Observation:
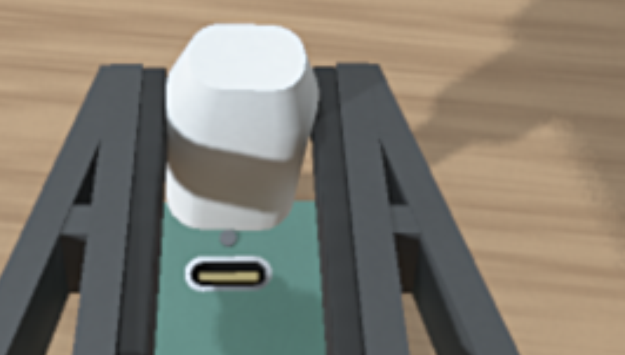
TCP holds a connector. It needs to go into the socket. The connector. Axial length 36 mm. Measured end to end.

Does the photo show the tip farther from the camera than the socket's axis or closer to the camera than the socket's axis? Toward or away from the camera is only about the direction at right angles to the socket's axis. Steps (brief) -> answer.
Tip at x=226, y=219, socket at x=228, y=273
Gap along the axis ≈ 7.8 mm
Pushed straight in, it lands at x=227, y=246
Its miss has a component of 26.9 px farther from the camera
Scale that way ≈ 8.06 px/mm
Offset = 26.9 / 8.06 = 3.3 mm
Final answer: Farther
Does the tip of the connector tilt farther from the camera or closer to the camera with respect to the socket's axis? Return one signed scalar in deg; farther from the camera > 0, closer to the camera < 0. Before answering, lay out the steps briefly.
Tip at x=226, y=219
30 mm back along its center line: x=242, y=89
If it were straight, that would be at x=223, y=78
The difference has a component of 11.0 px closer to the camera
At about 9.84 px/mm, that's 11.0 / 9.84 = 1.1 mm
Its tail end leans asin(1.1 / 30) = 2° that way, so its tip points farther from the camera
Final answer: +2
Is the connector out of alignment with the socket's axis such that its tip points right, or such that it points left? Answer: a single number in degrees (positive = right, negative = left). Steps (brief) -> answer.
Tip at x=226, y=219
30 mm back along its center line: x=242, y=89
If it were straight, that would be at x=223, y=78
The difference has a component of 19.5 px right
At about 11.44 px/mm, that's 19.5 / 11.44 = 1.7 mm
Its tail end leans asin(1.7 / 30) = 3° that way, so its tip points left
Final answer: -3
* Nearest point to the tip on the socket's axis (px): x=227, y=247
